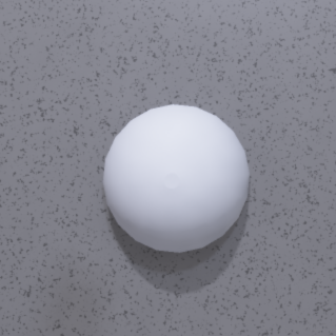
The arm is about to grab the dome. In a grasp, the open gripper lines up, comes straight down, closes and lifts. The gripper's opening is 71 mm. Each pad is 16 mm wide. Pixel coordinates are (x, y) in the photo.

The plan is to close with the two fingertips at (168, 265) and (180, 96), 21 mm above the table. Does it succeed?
No.
